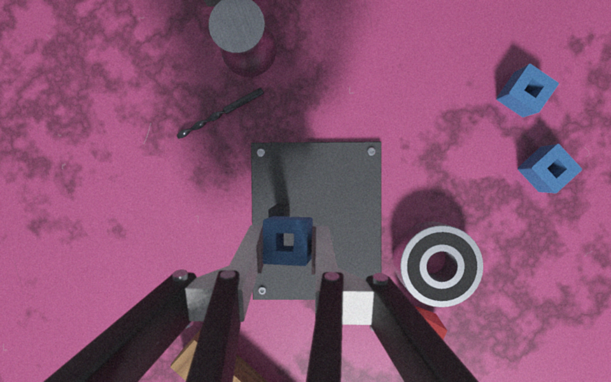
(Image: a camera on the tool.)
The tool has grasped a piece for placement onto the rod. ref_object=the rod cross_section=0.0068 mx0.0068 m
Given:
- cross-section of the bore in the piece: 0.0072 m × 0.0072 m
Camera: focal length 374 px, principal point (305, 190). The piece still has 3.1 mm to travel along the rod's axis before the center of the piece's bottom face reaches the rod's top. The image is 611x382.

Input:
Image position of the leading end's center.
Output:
(292, 237)

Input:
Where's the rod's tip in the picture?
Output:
(276, 217)

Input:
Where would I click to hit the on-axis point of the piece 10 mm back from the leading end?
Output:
(286, 240)

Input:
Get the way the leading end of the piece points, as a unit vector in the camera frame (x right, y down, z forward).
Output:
[0.17, -0.02, 0.98]

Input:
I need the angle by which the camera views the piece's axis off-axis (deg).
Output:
14°

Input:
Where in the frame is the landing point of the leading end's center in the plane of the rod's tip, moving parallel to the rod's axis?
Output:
(292, 236)

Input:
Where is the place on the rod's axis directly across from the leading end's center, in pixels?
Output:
(275, 217)

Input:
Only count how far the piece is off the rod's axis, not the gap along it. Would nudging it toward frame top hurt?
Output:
No

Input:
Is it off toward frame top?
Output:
No

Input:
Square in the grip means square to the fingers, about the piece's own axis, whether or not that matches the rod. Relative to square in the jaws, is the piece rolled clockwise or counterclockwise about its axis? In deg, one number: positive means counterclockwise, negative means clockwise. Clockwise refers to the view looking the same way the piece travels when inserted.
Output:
0

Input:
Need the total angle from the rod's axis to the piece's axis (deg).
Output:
8°
